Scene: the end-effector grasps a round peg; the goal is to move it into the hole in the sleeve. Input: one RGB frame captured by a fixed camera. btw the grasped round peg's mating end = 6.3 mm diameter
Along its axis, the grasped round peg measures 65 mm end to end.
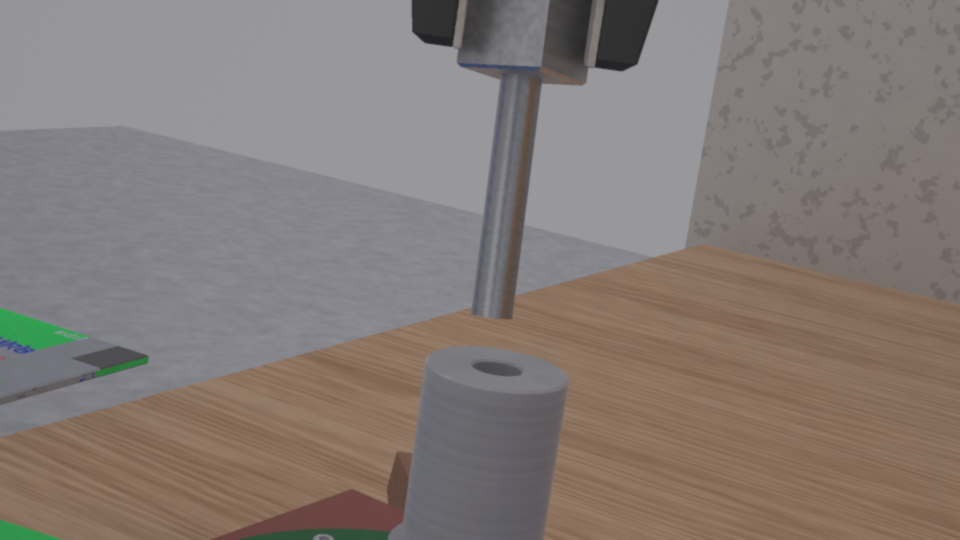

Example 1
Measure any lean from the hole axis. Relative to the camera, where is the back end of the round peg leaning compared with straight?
Away from the camera
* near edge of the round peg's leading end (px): (491, 317)
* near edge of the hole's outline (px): (496, 374)
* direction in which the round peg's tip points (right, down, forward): [-0.12, 0.99, 0.02]
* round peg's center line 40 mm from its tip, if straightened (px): (530, 52)
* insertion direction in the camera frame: [-0.14, 0.97, 0.22]
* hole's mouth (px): (497, 367)

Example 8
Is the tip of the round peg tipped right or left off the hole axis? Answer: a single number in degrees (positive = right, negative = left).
1

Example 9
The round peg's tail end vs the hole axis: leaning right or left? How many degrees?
left, 1°
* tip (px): (491, 316)

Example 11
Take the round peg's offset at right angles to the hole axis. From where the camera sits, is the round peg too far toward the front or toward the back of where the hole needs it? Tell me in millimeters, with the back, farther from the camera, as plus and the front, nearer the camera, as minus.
-1.8 mm

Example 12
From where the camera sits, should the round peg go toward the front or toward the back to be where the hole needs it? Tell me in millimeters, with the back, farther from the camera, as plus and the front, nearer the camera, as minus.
+1.8 mm
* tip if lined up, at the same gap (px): (505, 315)
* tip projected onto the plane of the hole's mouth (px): (483, 368)
